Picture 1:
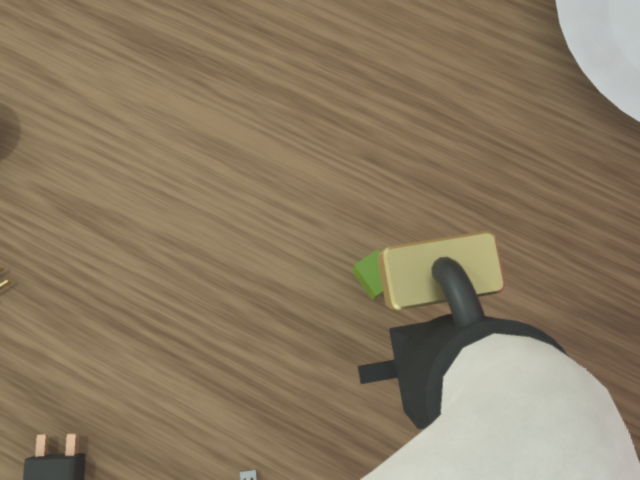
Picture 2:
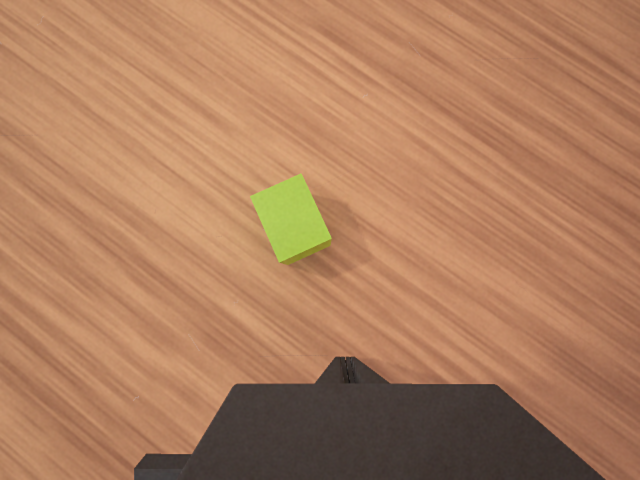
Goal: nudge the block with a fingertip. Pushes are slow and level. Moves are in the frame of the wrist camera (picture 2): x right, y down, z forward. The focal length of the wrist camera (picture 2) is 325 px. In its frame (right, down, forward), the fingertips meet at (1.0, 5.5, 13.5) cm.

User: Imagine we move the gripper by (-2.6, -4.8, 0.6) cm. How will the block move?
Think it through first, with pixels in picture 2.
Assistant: The push goes from (345, 373) to (284, 256).
In picture 2, it goes mostly up.
The center of mass is at (294, 223).
The push's line passes left of the center of mass.
Pushing up, left of the center of mass, turns it clockwise.
Answer: It slides, and turns clockwise by about 25° (seen from above).
